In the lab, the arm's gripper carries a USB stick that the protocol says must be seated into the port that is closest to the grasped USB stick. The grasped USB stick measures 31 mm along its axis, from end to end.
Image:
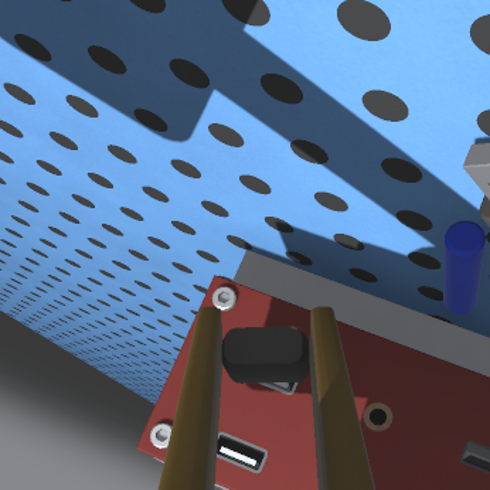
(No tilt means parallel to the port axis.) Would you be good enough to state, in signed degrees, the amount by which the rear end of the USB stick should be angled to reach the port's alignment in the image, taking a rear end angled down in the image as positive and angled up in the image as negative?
-2°
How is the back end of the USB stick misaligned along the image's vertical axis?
Tilted down
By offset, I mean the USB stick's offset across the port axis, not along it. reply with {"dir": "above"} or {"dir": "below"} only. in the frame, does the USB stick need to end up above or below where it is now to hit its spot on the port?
{"dir": "above"}
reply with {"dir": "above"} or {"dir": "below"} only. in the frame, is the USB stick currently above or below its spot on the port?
{"dir": "below"}
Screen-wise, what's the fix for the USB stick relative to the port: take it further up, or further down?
Take it further up on the screen.
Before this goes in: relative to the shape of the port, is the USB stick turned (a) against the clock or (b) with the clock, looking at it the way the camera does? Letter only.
a
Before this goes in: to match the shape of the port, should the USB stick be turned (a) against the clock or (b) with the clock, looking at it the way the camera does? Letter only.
b
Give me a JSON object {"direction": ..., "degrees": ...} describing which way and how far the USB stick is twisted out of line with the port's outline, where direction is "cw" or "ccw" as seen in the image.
{"direction": "ccw", "degrees": 23}
